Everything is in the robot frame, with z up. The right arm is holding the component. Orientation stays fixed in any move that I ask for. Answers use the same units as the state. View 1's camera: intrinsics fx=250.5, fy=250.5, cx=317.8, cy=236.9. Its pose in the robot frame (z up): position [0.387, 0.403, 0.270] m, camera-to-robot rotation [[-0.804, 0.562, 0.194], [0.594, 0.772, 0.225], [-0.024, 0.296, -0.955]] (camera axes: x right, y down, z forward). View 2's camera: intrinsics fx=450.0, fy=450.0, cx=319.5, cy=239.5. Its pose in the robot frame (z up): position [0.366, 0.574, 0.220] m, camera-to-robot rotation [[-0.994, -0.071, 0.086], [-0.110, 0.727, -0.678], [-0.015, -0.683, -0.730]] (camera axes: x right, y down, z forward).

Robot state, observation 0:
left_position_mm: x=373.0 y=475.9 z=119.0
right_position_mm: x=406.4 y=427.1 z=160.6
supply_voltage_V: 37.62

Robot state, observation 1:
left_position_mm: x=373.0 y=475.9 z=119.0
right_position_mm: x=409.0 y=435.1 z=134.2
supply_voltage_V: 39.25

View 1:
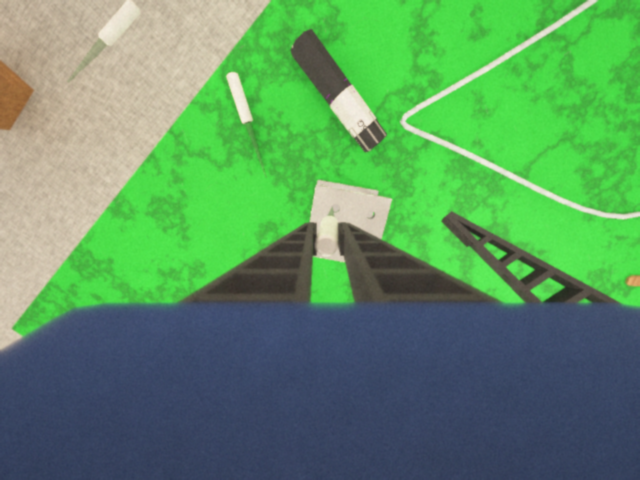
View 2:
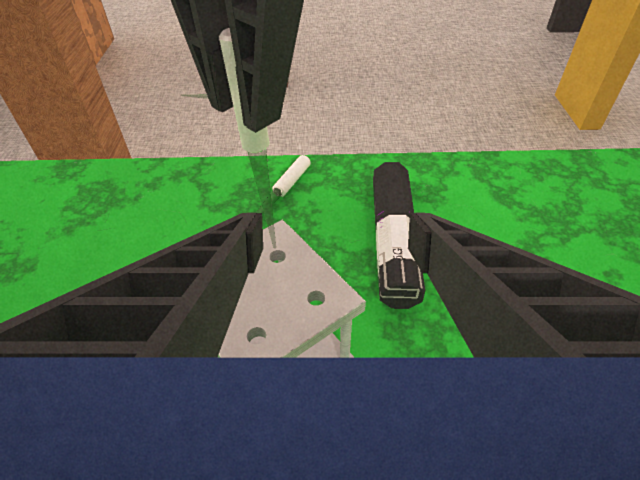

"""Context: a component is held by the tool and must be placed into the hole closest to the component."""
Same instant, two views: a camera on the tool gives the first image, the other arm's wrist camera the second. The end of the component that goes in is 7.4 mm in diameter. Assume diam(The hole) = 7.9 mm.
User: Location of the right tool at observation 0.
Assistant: x=406.4 y=427.1 z=160.6
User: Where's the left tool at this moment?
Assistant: x=373.0 y=475.9 z=119.0
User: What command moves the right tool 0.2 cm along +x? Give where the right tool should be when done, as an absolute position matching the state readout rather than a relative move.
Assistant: x=411.0 y=435.1 z=134.2
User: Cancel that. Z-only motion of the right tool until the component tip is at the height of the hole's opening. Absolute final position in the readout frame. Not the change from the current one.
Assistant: x=409.0 y=435.1 z=131.2
